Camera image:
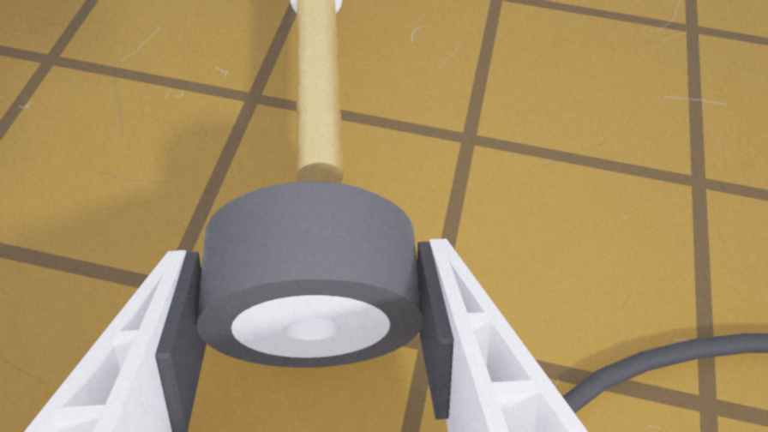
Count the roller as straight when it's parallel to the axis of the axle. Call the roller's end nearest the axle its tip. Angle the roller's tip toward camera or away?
away
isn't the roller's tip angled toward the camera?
yes
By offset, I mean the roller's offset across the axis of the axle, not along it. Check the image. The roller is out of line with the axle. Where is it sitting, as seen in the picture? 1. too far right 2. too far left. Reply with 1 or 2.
2
